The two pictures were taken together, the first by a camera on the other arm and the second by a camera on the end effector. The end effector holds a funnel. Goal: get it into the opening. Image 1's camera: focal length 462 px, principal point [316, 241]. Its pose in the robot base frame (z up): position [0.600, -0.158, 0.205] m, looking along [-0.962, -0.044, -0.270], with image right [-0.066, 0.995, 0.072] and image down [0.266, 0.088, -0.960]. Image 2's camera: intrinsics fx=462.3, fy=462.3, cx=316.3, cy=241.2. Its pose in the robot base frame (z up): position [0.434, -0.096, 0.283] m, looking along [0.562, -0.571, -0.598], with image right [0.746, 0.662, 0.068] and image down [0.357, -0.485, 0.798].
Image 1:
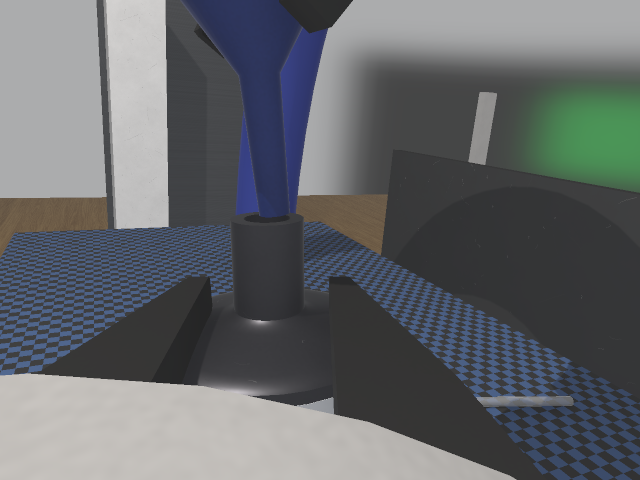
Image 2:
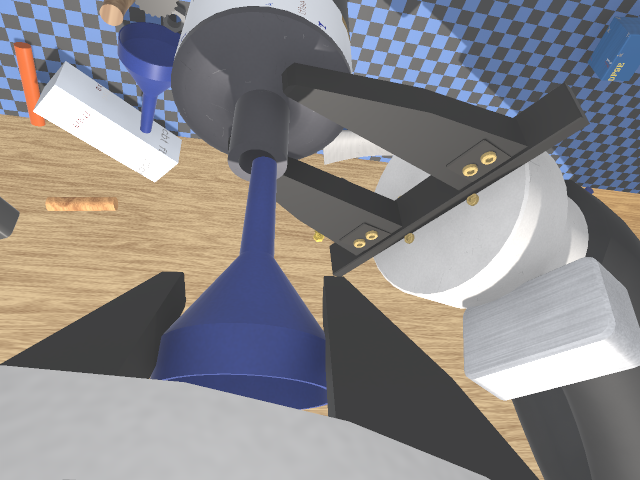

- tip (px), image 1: [274, 213]
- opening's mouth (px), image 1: [267, 218]
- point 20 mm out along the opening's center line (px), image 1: [264, 134]
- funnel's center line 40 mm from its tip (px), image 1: [255, 33]
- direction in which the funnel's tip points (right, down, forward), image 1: [0.08, 0.96, 0.29]
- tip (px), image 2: [264, 164]
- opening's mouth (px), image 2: [257, 163]
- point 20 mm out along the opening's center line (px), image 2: [252, 215]
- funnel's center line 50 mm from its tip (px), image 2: [250, 325]
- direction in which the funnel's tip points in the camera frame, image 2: [0.01, -0.87, 0.49]
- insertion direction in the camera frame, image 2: [0.00, -0.82, 0.57]
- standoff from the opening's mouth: 1.4 mm
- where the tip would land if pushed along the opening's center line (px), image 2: [265, 161]
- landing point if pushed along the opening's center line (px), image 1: [274, 219]
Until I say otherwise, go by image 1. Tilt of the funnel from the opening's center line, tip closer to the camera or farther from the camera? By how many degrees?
farther, 2°
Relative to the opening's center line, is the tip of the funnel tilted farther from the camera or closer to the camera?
farther
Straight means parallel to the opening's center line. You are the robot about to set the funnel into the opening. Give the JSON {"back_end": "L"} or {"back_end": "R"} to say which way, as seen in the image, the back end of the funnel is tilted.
{"back_end": "L"}
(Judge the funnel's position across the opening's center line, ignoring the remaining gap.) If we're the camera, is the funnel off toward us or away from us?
toward us
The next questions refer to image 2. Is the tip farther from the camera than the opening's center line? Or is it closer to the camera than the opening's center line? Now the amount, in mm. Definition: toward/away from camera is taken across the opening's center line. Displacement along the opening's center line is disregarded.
closer, 1.1 mm
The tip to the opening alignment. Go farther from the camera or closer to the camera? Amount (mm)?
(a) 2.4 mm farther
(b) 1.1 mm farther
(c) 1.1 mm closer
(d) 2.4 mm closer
b
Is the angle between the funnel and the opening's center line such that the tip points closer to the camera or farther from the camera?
closer
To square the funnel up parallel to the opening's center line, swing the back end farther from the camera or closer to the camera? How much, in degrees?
closer, 5°
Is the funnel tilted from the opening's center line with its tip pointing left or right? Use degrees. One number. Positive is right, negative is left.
0
